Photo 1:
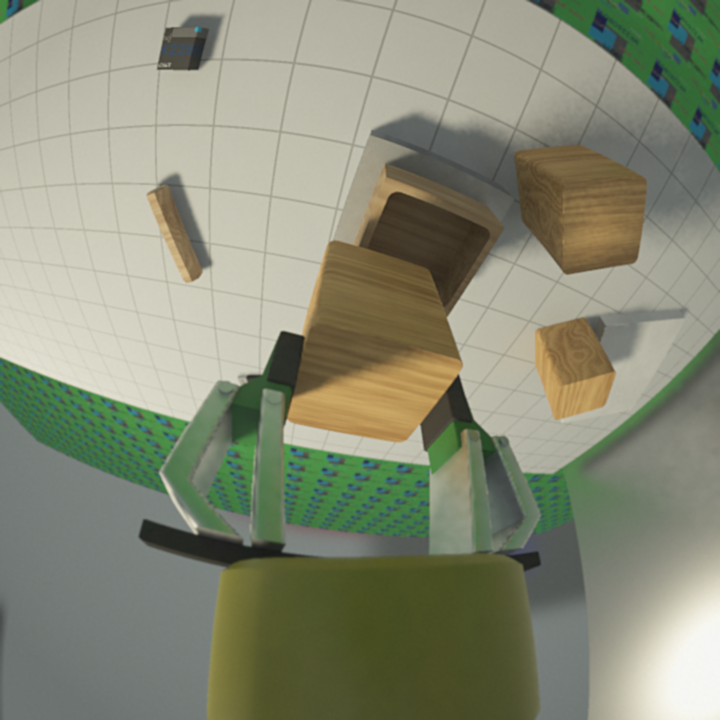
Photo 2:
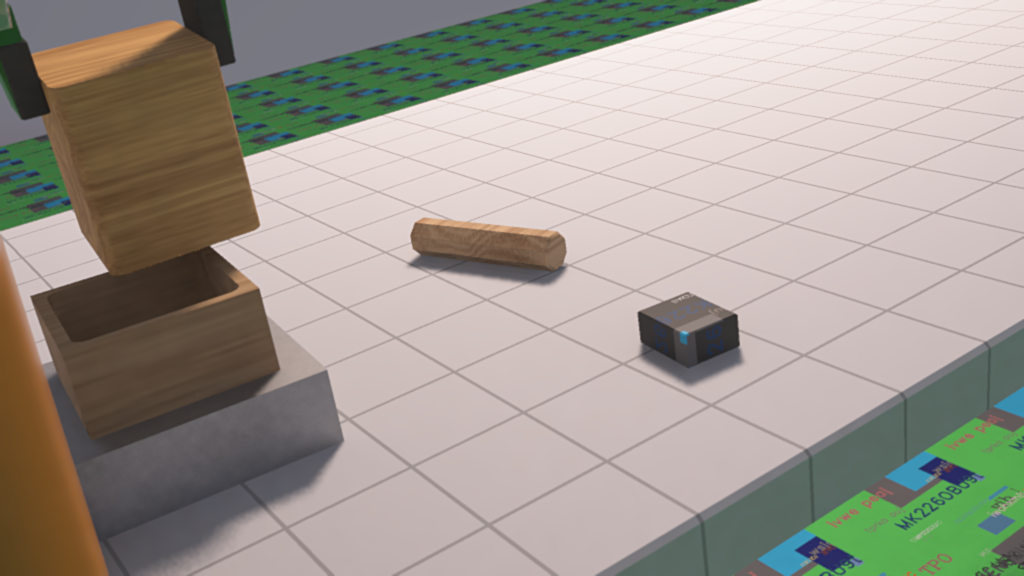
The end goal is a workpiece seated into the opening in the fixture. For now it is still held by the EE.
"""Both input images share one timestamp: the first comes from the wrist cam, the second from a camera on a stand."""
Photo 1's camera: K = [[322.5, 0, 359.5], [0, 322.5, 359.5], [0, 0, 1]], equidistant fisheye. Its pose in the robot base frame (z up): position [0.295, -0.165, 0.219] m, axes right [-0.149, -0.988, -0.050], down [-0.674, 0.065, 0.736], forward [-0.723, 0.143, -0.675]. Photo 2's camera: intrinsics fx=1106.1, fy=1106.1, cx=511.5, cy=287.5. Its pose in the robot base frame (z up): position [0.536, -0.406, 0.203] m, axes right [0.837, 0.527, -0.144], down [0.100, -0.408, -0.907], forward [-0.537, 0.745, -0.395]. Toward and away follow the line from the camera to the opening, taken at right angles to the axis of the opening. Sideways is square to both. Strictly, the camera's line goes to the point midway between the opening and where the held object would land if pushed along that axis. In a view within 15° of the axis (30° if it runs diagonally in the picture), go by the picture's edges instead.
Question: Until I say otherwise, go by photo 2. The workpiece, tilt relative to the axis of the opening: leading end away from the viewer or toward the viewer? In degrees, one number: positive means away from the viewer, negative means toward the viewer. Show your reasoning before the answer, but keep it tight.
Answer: If it were straight, the workpiece would be seen about 73° from end-on
It's seen about 68° from end-on
Its rear end leans 73 - 68 = 5° toward the viewer, so its leading end points away from the viewer
So: 5

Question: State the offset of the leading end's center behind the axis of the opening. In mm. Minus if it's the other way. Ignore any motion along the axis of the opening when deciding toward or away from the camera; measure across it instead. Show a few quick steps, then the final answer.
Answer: Photo 2: leading end at (169, 228), opening at (140, 292)
Photo 1: leading end at (364, 298), opening at (422, 255)
Let g be the gap along the axis, d the offset away from photo 2's camera, and s the offset to the right in photo 2
s ≈ 16.3 mm
In photo 2 it looks 21.0 mm out along the axis: 0.94 g + 0.33 d - 0.01 s = 21.0
In photo 1 it looks -36.2 mm across the axis (right is positive): -0.7 d - 0.71 s = -36.2
Solving: g = 10.2 mm, d = 35.2 mm
So: 35.2

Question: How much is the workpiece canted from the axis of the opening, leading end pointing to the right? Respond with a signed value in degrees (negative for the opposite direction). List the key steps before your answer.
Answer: Leading end at (169, 228)
50 mm back along its center line: (132, 107)
If it were straight, that would be at (133, 103)
The difference has a component of 1.8 px to the left
At about 2.81 px/mm, that's 1.8 / 2.81 = 0.6 mm
Its rear end leans asin(0.6 / 50) = 1° that way, so its leading end points to the right
So: 1

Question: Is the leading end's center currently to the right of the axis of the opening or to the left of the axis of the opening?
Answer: right

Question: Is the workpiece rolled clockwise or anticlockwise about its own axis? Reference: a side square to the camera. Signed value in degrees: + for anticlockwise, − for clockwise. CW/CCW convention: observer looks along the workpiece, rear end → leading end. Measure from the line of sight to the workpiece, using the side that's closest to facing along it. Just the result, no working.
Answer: 10
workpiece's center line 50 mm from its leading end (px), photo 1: (366, 359)
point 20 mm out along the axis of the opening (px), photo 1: (426, 274)
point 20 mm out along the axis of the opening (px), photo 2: (125, 241)
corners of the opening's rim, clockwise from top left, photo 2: (44, 295), (196, 247), (242, 288), (73, 345)
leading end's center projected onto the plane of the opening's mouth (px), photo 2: (176, 252)
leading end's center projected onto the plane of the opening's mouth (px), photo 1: (365, 288)
